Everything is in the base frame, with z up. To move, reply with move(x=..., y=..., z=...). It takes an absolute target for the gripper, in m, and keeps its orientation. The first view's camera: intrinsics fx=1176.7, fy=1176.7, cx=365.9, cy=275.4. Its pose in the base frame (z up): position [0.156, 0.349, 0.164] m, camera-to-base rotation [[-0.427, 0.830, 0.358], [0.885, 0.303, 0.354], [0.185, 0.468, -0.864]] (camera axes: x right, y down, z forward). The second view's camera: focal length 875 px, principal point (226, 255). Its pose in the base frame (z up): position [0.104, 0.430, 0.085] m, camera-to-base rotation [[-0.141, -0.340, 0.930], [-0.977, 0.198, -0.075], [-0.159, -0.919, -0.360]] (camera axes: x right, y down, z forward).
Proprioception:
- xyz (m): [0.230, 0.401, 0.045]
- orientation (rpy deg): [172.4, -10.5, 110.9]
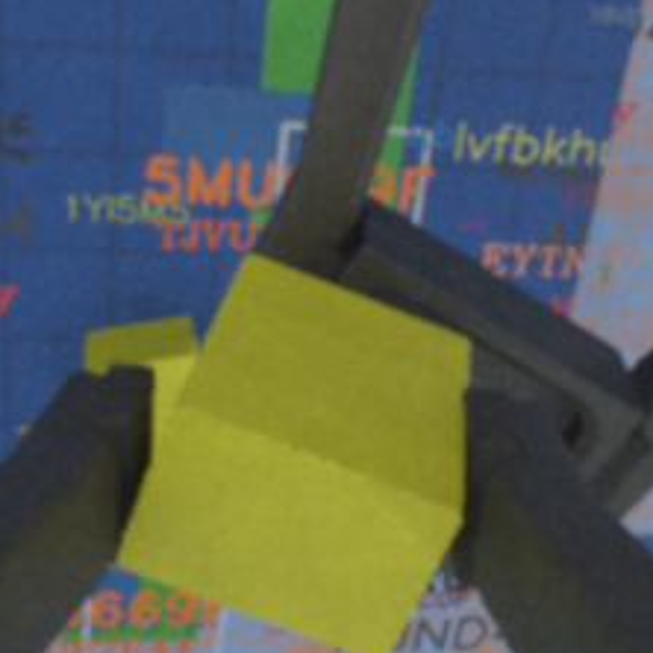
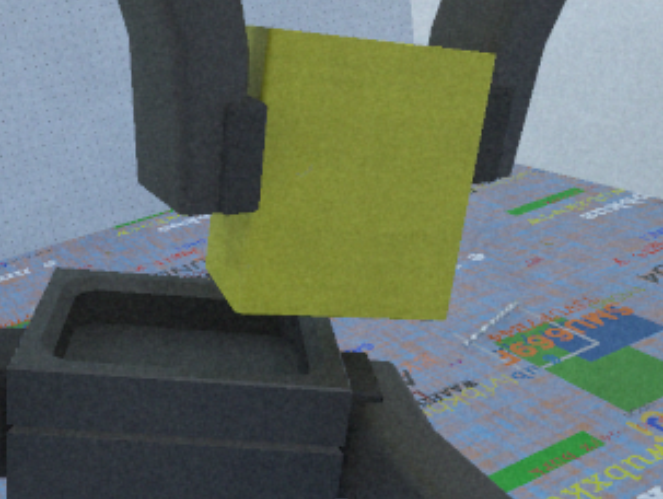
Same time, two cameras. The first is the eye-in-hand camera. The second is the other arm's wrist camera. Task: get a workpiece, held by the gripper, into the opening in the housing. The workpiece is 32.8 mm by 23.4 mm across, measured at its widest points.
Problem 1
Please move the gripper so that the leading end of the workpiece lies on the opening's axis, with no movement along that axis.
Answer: move(x=0.238, y=0.420, z=0.050)

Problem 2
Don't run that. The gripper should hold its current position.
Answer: move(x=0.230, y=0.401, z=0.045)
